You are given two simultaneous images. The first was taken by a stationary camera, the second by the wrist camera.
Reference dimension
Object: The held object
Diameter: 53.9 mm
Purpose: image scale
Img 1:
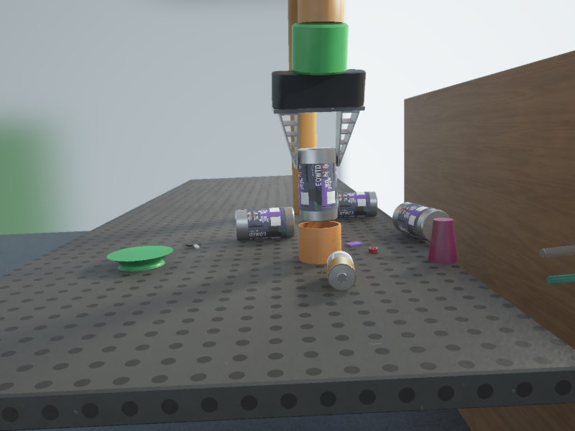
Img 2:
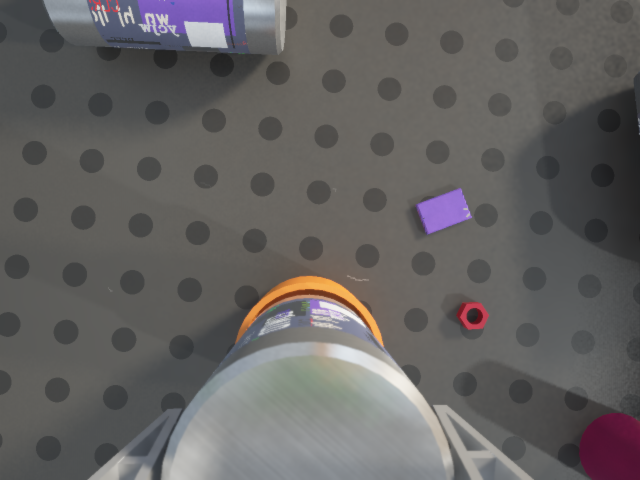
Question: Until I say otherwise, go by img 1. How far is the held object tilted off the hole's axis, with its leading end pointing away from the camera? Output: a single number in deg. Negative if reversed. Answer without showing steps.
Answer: 0
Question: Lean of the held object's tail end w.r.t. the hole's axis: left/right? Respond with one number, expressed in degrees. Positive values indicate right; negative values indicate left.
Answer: 0
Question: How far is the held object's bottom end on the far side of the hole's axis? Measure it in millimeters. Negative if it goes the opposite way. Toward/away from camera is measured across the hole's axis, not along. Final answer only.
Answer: -0.3
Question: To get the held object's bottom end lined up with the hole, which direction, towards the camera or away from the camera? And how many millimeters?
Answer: away, 0.3 mm
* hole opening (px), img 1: (319, 224)
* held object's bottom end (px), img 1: (318, 218)
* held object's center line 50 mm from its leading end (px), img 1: (317, 184)
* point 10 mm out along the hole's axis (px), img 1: (319, 217)
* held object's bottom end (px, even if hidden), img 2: (307, 363)
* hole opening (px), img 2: (309, 357)
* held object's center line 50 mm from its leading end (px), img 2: (308, 404)
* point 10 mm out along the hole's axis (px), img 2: (309, 363)
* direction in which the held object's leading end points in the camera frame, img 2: [-0.02, 0.03, 1.00]
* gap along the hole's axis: 8.4 mm
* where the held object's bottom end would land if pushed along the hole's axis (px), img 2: (307, 358)
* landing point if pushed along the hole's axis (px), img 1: (319, 224)
